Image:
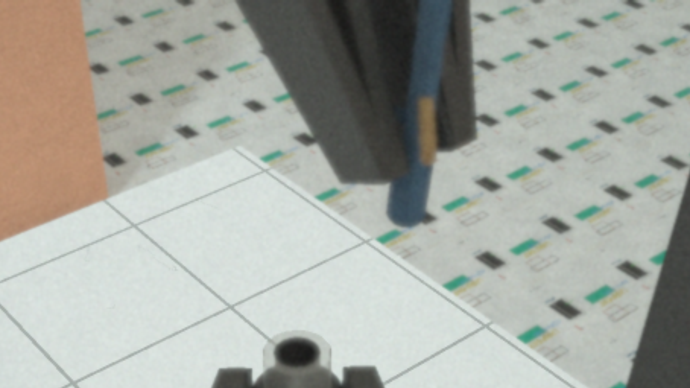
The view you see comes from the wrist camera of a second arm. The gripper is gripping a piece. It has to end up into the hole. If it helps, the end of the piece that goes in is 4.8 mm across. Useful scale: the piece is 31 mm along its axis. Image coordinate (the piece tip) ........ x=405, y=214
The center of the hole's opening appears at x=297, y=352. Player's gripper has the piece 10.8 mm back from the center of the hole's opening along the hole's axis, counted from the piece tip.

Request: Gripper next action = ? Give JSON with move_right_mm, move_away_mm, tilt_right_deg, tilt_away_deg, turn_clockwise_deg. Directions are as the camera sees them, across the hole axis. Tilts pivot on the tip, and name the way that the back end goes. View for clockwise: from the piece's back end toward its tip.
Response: {"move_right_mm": -12.6, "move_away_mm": -13.6, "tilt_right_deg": -2, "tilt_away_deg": 10, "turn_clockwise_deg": 0}
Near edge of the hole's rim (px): x=295, y=367
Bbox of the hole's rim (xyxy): [274, 337, 319, 367]
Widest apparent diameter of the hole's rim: 45 px
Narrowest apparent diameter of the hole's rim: 30 px
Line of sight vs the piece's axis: 47 deg
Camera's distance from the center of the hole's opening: 12.8 cm
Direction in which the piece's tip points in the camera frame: [-0.03, 0.59, 0.81]
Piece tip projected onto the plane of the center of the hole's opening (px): x=400, y=285
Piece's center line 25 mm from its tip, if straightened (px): x=420, y=14
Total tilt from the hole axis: 10 deg
